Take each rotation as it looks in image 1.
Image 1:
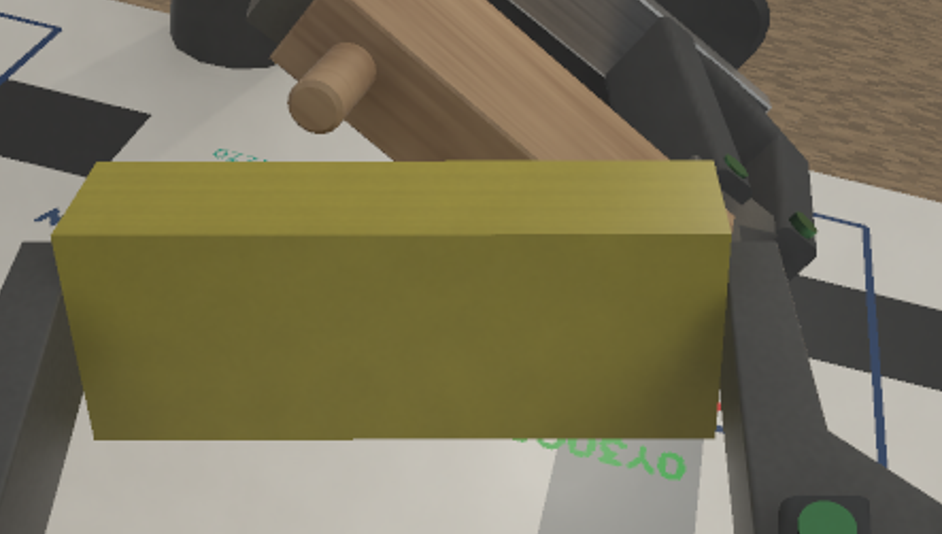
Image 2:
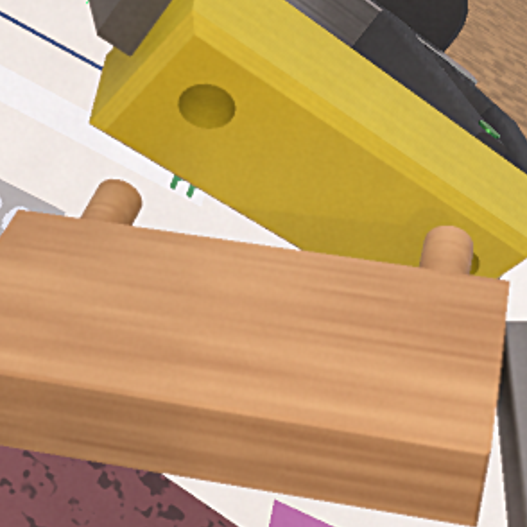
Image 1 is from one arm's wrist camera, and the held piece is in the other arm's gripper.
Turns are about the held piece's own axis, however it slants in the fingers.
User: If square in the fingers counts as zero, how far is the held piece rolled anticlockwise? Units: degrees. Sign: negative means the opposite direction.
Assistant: 2

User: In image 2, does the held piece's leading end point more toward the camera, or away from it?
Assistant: away
